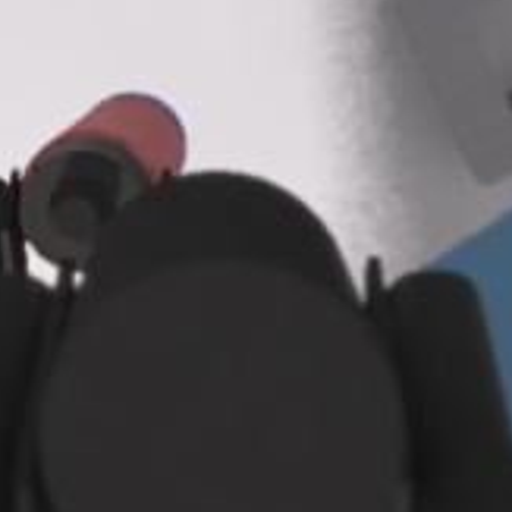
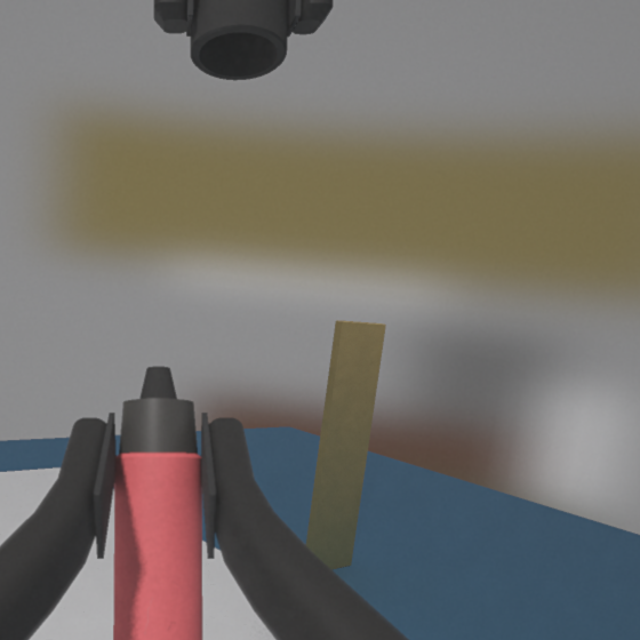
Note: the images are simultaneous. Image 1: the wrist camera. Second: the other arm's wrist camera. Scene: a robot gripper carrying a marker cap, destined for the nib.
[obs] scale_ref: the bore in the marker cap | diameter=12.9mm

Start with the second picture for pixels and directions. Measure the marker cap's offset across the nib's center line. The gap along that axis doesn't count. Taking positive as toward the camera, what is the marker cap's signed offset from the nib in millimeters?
-1.8 mm

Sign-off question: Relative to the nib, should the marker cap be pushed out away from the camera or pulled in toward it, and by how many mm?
In toward the camera, 1.8 mm

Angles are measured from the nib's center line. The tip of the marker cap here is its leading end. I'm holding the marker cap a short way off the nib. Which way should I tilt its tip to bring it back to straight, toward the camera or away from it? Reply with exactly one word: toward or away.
toward

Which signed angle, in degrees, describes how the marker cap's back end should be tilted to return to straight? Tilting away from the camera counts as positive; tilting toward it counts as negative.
+2.4°

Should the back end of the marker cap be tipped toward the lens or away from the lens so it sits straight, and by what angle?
Away from the lens, 2.4°

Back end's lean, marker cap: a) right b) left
a

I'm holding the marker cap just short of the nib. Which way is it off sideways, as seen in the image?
Right.

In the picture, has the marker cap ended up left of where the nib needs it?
No
